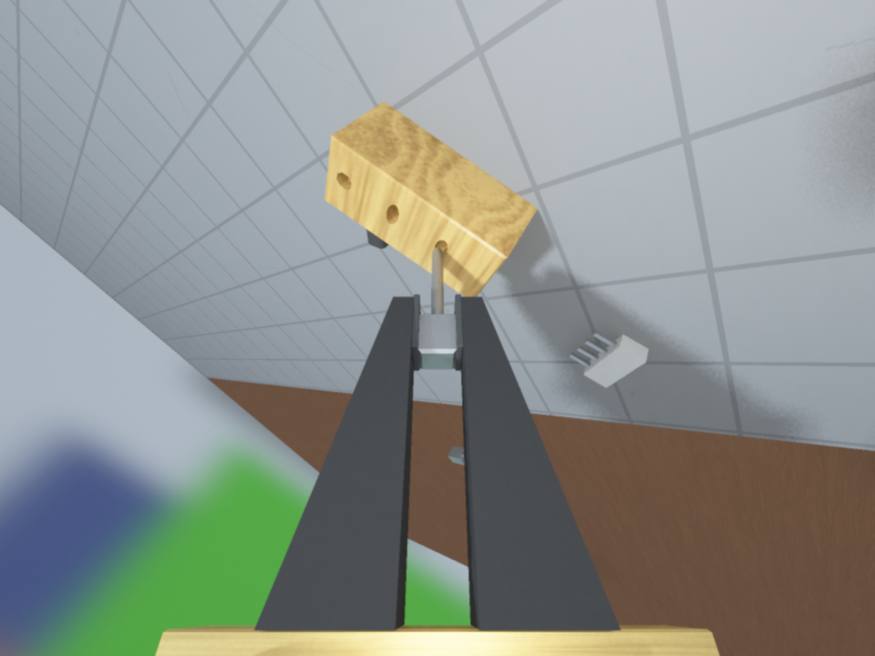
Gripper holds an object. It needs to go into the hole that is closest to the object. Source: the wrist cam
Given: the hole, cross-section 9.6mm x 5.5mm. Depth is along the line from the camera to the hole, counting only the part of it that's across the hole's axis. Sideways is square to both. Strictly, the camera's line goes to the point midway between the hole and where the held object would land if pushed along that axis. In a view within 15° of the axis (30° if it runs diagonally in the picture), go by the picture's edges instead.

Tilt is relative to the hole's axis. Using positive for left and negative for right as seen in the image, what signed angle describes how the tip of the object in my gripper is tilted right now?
25.5°

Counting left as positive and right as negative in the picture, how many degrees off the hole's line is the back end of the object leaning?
-25.5°

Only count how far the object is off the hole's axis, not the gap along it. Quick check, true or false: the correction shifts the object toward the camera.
True

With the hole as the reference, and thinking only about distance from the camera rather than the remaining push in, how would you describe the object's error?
Further from the camera than the target

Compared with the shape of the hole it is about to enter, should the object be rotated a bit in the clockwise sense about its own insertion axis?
Yes

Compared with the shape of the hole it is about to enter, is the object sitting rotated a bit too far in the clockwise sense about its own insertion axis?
No
